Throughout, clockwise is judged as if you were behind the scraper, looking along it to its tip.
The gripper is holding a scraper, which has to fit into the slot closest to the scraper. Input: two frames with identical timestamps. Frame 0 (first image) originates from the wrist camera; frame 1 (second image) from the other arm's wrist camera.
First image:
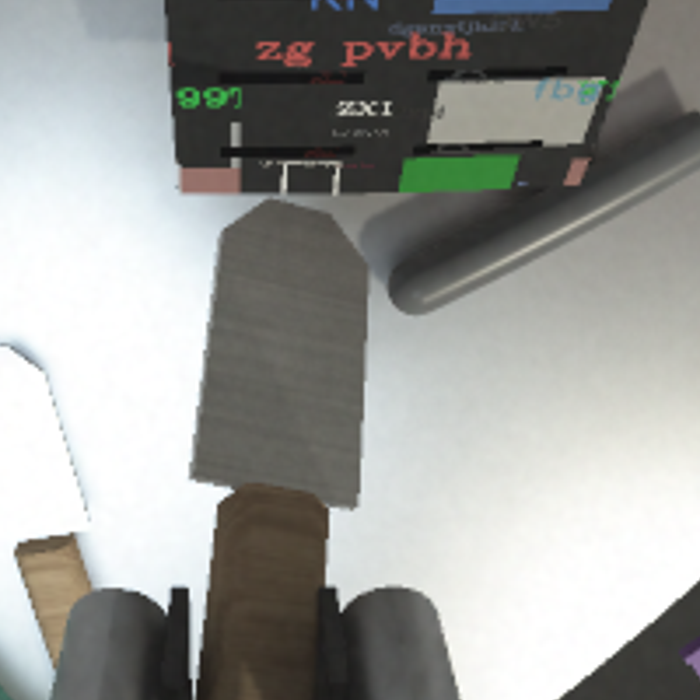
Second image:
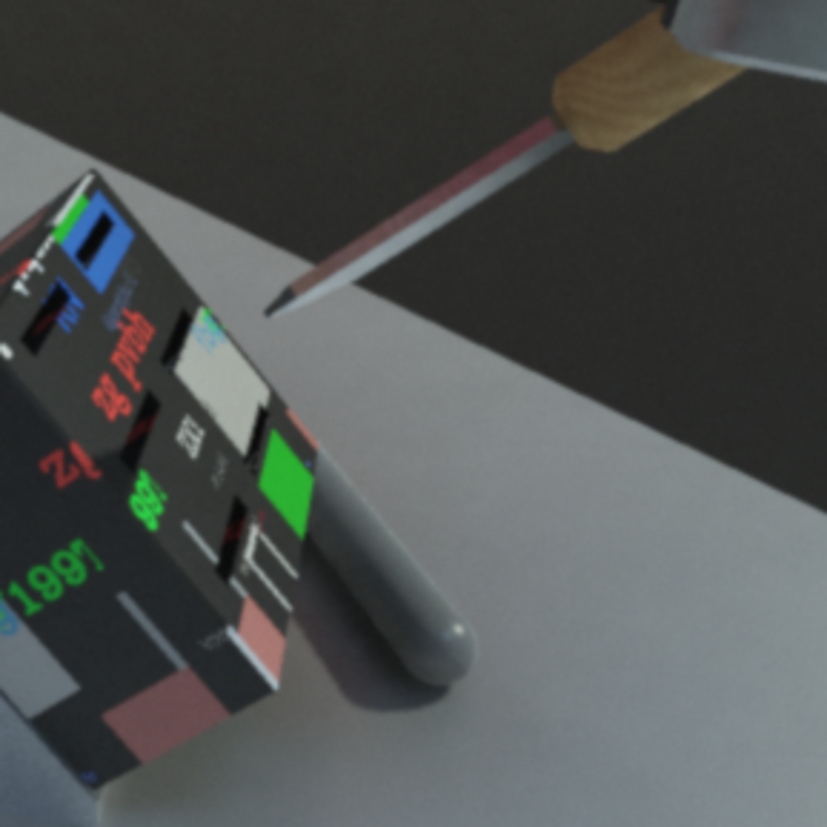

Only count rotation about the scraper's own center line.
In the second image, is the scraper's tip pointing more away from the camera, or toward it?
away
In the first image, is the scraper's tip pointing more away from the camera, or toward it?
away
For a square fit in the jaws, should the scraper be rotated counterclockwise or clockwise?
counterclockwise
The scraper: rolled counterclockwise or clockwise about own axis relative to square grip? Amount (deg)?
clockwise, 20 degrees
